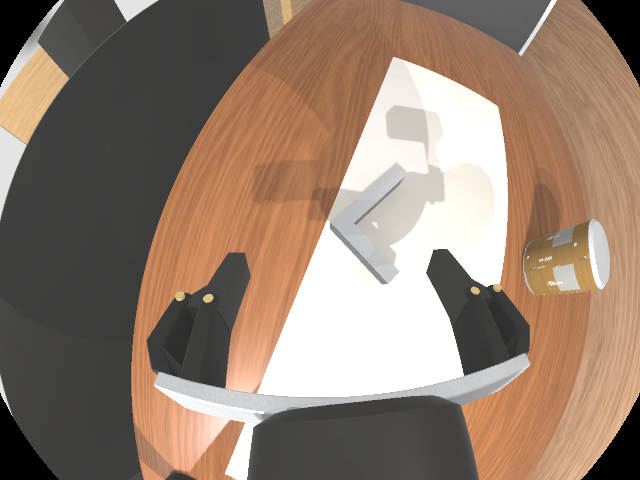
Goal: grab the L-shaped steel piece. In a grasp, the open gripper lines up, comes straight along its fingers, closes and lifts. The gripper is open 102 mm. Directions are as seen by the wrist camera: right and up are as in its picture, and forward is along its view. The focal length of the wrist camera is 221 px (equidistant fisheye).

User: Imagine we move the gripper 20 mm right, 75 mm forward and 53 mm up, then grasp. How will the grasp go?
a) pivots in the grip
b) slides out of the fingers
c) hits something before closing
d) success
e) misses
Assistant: b

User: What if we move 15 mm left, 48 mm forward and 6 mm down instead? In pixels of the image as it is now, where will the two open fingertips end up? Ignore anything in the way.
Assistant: (249, 265) and (382, 263)

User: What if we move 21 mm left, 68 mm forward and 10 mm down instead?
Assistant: (250, 267) and (369, 266)

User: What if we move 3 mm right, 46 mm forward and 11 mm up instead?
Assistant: (271, 244) and (405, 242)

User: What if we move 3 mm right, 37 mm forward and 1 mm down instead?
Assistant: (267, 261) and (409, 259)
